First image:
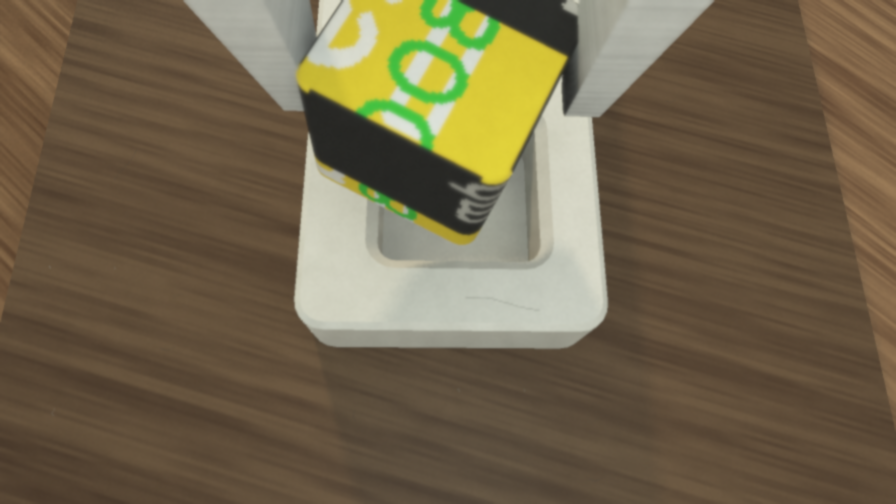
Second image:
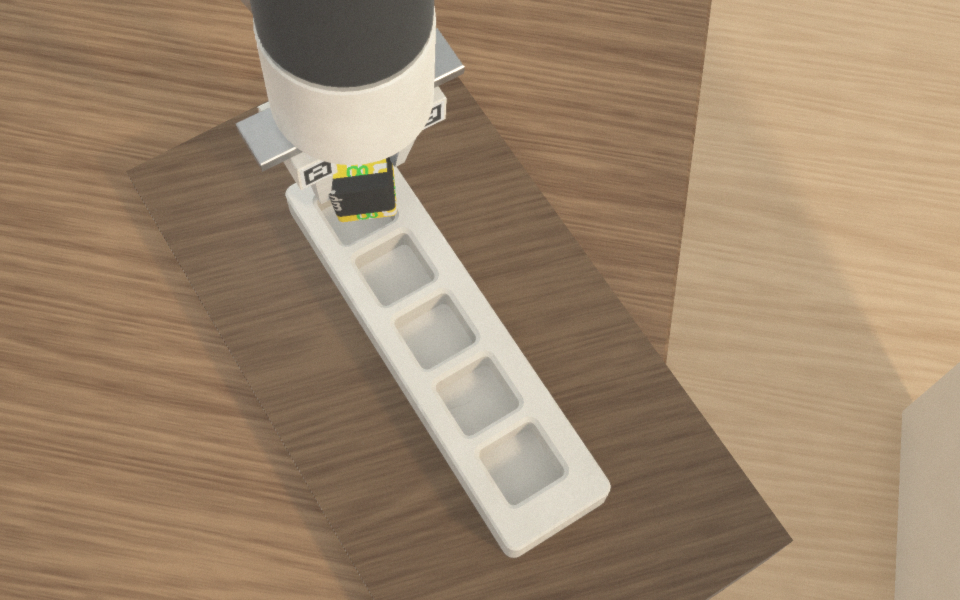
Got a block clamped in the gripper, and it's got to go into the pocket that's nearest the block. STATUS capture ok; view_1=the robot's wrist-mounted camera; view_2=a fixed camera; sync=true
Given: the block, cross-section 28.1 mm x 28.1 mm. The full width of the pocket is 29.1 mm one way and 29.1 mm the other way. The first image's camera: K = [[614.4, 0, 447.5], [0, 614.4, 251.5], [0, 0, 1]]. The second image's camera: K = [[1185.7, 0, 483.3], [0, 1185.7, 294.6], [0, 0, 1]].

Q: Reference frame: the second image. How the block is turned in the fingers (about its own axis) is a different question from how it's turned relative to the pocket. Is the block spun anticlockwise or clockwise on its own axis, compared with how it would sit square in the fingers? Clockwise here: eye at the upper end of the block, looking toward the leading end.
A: Clockwise
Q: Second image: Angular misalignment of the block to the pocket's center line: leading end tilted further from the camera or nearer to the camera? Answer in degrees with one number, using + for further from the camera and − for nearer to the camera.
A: -2
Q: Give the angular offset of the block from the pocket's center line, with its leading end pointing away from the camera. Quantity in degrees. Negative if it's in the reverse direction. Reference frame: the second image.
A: -2
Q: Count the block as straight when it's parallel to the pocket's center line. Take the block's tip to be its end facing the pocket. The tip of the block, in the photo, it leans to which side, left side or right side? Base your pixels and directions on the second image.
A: right
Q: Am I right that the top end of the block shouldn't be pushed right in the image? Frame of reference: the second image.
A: No
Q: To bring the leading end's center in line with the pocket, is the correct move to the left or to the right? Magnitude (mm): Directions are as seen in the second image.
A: 5.9 mm left
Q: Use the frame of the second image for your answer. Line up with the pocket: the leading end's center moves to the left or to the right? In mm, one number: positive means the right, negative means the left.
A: -5.9
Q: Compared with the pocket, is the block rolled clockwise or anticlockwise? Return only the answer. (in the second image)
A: Clockwise
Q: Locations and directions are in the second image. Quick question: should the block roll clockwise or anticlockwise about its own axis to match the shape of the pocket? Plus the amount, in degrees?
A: 26° anticlockwise
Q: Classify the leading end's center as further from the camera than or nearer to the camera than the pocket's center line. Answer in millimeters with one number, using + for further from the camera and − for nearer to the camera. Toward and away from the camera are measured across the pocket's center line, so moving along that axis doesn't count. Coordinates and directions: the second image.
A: +0.5
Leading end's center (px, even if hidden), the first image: (429, 139)
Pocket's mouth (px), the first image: (459, 181)
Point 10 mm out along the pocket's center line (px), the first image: (463, 155)
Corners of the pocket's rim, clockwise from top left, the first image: (381, 109), (535, 113), (543, 258), (376, 256)
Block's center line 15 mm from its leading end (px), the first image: (438, 93)
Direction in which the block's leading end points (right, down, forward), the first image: [-0.11, 0.26, 0.96]
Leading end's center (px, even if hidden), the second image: (366, 193)
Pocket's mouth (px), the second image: (355, 207)
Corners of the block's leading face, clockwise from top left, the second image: (335, 172), (392, 164), (396, 215), (338, 222)
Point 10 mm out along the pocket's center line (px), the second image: (354, 197)
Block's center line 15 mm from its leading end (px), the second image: (360, 177)
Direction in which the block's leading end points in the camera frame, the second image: [0.07, 0.40, 0.91]
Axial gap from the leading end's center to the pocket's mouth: 11.8 mm
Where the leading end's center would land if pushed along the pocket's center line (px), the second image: (367, 204)
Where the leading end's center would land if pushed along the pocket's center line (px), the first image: (428, 172)
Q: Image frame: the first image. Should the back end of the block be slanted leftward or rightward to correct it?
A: It should be slanted leftward.
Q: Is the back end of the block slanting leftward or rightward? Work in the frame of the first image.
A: It slants rightward.
